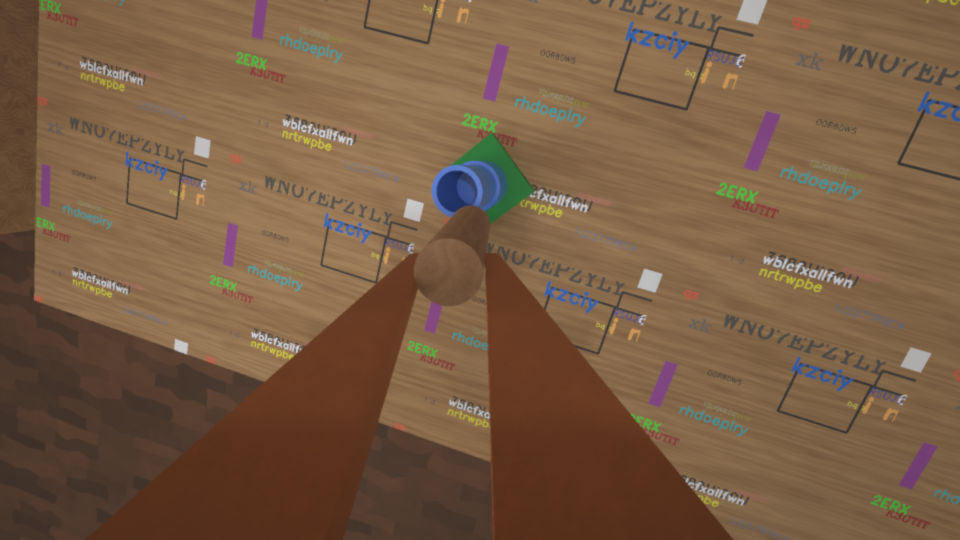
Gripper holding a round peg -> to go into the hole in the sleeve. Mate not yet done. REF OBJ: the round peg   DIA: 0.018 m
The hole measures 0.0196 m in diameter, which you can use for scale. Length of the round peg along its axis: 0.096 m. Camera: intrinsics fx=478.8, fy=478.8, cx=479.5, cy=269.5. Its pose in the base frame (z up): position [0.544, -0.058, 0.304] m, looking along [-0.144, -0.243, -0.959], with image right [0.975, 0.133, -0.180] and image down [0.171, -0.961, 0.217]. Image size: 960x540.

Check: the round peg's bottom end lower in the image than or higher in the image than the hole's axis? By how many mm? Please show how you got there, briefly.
Tip at [470, 225], hole at [456, 191]
Gap along the axis ≈ 7.1 mm
Pushed straight in, it lands at [473, 223]
Its miss has a component of 31.4 px toward the bottom of the picture
Scale that way ≈ 2.15 px/mm
Offset = 31.4 / 2.15 = 14.6 mm
So: 14.6 mm lower
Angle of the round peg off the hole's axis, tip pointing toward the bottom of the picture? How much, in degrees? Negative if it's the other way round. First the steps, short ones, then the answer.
Tip at [470, 225]
50 mm back along its center line: [462, 243]
If it were straight, that would be at [442, 243]
The difference has a component of 0.2 px toward the top of the picture
At about 2.79 px/mm, that's 0.2 / 2.79 = 0.1 mm
Its back end leans asin(0.1 / 50) = 0° that way
So: 0
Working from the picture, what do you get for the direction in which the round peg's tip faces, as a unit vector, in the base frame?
[-0.14, -0.02, -0.99]
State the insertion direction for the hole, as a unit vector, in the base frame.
[0.00, 0.00, -1.00]
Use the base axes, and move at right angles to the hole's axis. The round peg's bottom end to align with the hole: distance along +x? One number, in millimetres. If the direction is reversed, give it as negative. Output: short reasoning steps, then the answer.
Move right ≈ -8.0 mm, along [0.99, 0.13, 0.00]
Move toward the bottom of the picture ≈ -14.6 mm, along [0.13, -0.99, 0.00]
x: -8.0 × 0.99 + -14.6 × 0.13 = -9.8 mm
So: -9.8
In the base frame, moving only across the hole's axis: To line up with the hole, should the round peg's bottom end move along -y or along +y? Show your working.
Move right ≈ -8.0 mm, along [0.99, 0.13, 0.00]
Move toward the bottom of the picture ≈ -14.6 mm, along [0.13, -0.99, 0.00]
y: -8.0 × 0.13 + -14.6 × -0.99 = 13.4 mm
So: +y
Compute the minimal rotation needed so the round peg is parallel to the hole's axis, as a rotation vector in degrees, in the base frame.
[1, -8, 0]
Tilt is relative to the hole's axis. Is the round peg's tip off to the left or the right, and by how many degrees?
The left, 8°
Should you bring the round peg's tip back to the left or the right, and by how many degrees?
The right, 8°
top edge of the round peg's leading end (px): [470, 205]
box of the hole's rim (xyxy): [436, 170, 477, 212]
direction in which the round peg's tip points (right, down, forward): [0.04, -0.22, 0.97]
